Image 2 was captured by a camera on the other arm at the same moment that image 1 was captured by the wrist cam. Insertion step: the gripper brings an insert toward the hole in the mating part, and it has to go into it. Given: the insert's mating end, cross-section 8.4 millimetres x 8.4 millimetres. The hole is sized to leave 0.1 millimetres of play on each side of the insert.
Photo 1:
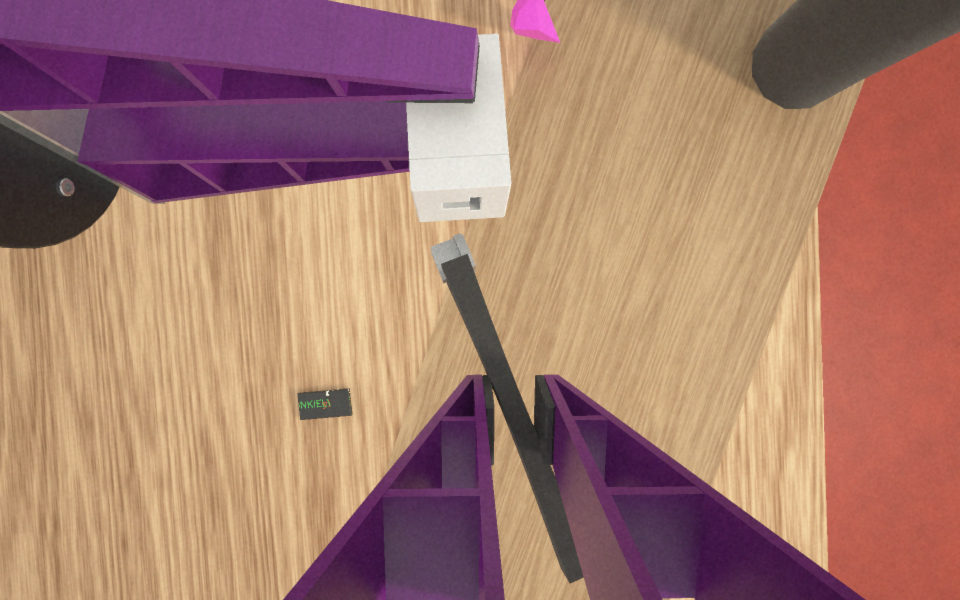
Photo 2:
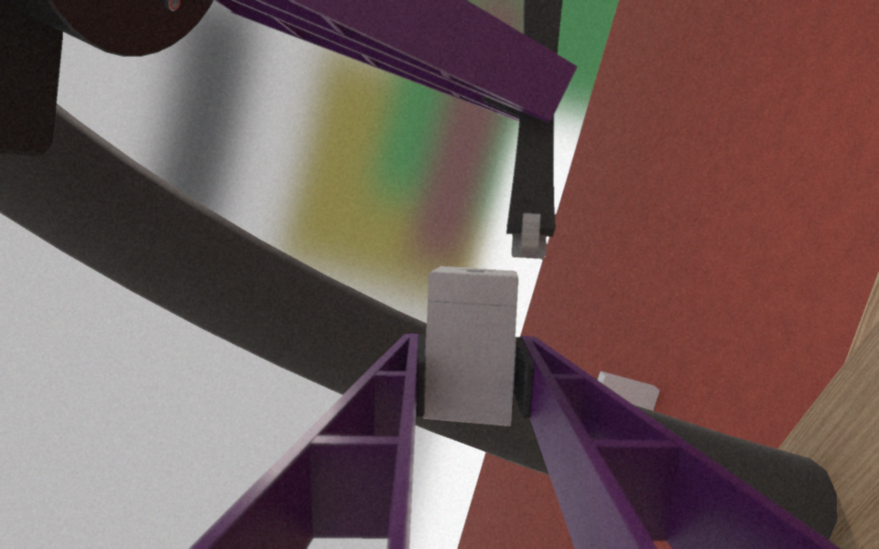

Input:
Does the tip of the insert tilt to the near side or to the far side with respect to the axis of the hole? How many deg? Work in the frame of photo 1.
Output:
1° to the near side
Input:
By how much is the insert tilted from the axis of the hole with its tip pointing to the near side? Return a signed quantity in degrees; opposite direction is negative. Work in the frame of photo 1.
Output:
1
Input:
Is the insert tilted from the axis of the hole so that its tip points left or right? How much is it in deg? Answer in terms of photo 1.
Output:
18° left
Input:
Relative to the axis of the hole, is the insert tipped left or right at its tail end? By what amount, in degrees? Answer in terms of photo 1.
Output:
18° right
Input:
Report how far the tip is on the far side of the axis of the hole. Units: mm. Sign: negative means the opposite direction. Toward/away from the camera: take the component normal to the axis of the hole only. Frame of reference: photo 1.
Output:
12
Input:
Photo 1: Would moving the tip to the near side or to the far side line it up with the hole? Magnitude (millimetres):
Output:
12 mm to the near side
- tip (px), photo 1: (445, 243)
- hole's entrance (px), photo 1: (461, 205)
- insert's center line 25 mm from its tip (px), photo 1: (484, 338)
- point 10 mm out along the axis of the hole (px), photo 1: (464, 248)
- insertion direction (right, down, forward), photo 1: [-0.07, -0.98, 0.18]
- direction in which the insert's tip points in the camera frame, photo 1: [-0.37, -0.91, 0.15]
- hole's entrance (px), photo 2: (476, 270)
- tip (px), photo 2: (528, 254)
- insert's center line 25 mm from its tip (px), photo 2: (534, 157)
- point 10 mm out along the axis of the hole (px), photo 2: (478, 230)
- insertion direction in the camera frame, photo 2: [-0.04, 1.00, 0.08]
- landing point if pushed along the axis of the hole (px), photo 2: (527, 274)
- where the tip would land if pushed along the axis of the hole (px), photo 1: (444, 223)
